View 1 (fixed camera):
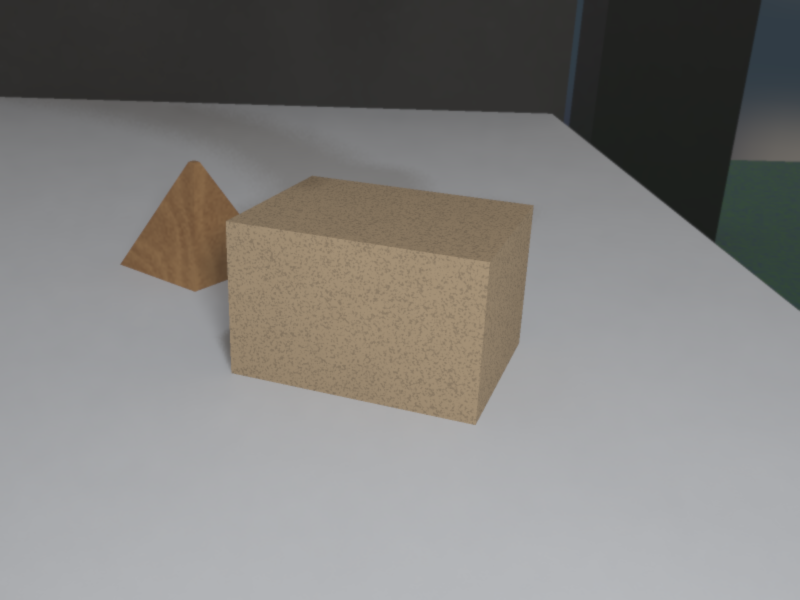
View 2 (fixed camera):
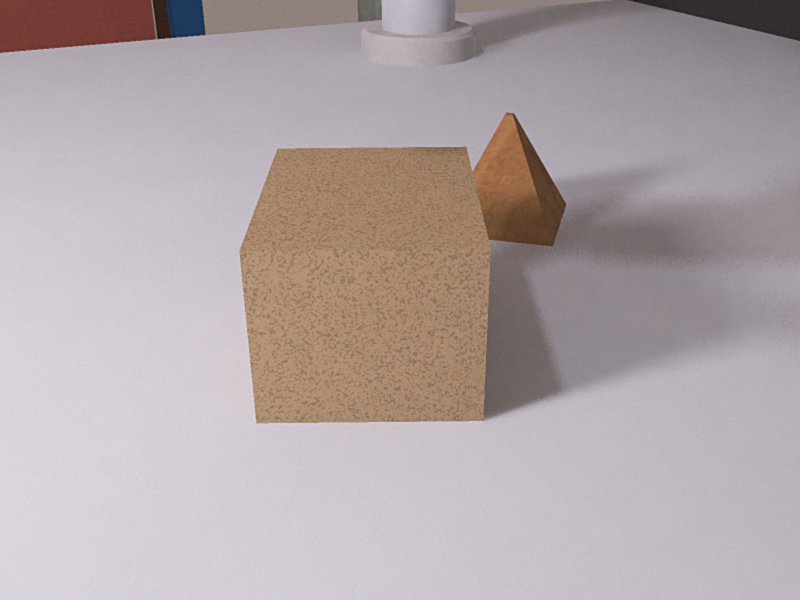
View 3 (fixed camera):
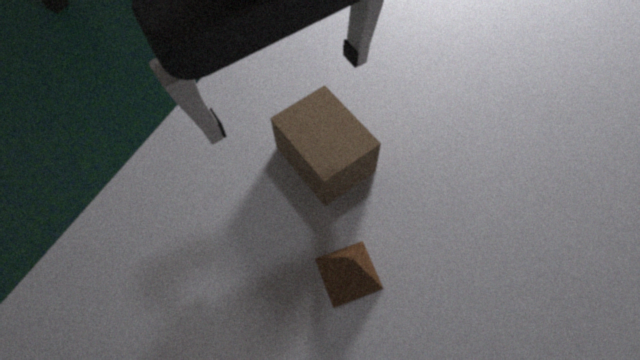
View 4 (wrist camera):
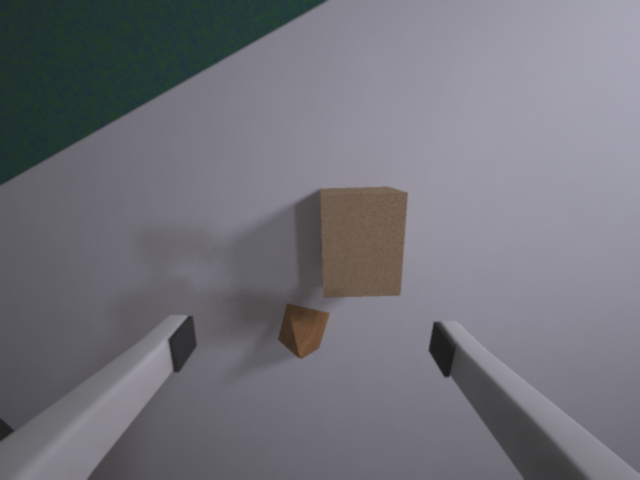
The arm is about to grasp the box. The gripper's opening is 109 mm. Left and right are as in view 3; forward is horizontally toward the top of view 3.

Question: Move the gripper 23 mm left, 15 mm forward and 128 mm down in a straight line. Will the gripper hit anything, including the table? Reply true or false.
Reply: true
